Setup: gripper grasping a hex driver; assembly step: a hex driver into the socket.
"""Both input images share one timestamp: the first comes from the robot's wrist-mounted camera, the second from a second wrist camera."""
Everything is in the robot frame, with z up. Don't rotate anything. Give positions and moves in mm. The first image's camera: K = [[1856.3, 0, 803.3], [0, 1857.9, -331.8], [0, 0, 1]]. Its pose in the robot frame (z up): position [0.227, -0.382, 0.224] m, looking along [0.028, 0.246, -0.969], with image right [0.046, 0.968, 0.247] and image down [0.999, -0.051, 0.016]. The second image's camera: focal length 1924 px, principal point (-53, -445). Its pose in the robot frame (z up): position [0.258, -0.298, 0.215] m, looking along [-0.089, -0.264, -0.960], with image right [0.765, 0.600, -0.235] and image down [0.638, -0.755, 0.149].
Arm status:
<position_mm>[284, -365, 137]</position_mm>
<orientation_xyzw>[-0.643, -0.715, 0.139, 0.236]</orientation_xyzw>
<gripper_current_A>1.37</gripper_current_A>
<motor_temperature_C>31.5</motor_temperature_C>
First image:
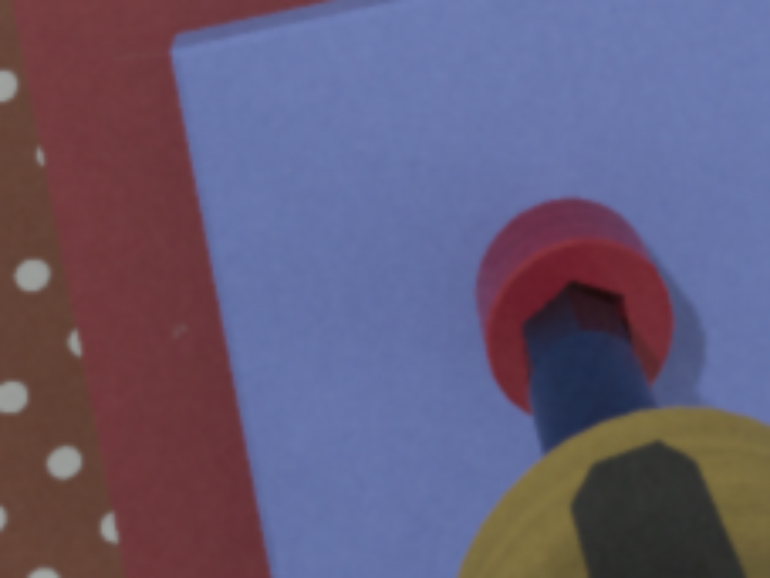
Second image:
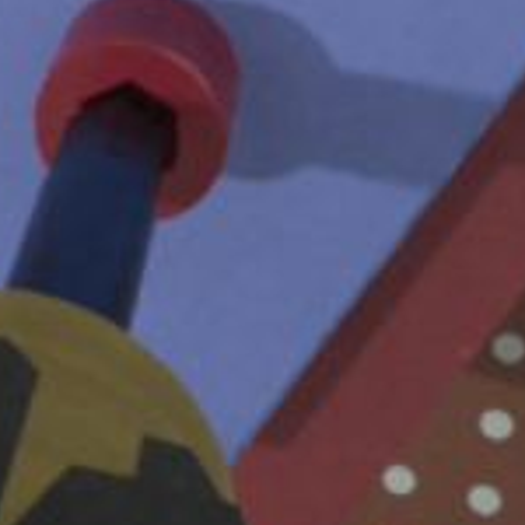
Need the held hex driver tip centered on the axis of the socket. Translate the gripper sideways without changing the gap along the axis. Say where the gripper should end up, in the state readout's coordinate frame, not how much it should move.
[284, -364, 137]
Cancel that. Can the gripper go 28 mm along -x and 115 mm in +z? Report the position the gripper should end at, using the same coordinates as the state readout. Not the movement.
[256, -365, 252]
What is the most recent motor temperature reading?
31.5 C
